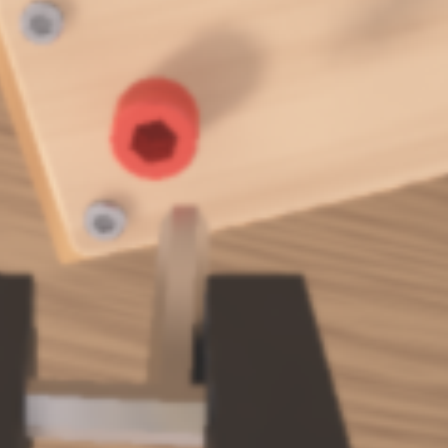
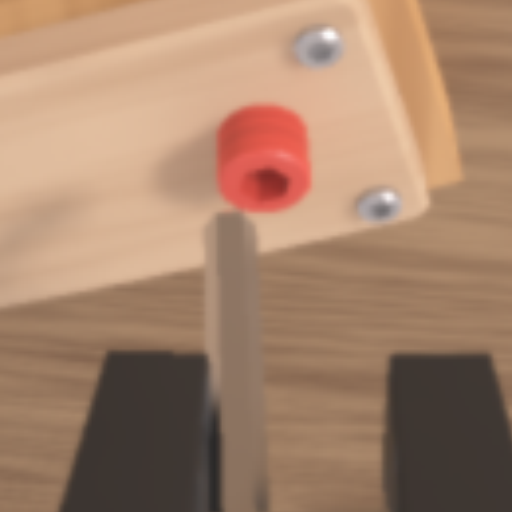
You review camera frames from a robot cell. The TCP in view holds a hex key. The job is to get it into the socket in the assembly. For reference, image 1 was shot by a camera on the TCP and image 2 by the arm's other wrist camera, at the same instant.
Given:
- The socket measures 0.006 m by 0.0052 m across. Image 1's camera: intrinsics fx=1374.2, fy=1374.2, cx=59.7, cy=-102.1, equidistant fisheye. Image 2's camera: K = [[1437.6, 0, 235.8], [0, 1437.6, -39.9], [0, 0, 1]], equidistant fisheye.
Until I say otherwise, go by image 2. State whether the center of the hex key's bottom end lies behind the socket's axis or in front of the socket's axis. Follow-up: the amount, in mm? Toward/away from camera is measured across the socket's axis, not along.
5.2 mm in front
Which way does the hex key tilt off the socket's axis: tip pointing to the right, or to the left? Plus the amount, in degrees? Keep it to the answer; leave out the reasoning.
0°
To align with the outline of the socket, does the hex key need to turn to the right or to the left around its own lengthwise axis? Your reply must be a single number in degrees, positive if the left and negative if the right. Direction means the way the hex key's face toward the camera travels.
16
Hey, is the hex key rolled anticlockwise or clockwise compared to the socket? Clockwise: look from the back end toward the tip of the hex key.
Clockwise
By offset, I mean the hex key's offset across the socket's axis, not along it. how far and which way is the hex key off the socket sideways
3.8 mm left
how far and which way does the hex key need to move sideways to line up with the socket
3.8 mm right
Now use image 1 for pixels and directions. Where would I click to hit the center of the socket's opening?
(154, 142)
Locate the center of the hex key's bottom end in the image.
(184, 222)
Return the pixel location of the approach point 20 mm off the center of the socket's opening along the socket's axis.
(145, 223)
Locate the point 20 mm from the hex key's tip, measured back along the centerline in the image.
(179, 318)
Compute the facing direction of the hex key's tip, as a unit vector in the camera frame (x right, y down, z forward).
[0.11, -0.25, 0.96]
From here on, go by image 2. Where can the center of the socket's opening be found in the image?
(264, 185)
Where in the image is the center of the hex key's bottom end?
(229, 224)
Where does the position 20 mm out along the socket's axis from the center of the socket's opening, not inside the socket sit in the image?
(273, 334)
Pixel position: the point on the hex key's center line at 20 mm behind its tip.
(235, 388)
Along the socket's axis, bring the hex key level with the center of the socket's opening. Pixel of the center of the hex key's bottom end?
(227, 153)
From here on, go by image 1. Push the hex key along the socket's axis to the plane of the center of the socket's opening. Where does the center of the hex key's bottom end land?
(186, 183)
